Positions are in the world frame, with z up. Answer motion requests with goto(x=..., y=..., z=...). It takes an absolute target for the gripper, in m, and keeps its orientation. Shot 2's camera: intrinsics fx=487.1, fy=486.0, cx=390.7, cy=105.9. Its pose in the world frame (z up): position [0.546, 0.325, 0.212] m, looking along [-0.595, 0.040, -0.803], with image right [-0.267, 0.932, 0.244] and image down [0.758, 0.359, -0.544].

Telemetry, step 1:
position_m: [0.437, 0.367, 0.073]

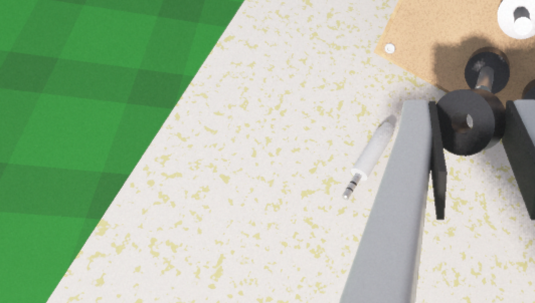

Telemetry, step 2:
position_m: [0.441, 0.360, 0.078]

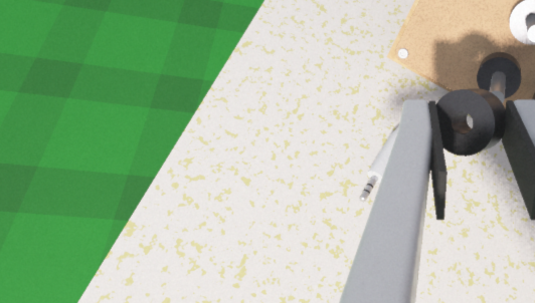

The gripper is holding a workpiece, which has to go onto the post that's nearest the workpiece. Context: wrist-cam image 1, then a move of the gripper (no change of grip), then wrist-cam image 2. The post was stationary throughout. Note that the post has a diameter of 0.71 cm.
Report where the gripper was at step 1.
[0.437, 0.367, 0.073]
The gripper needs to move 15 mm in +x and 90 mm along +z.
goto(x=0.456, y=0.360, z=0.168)
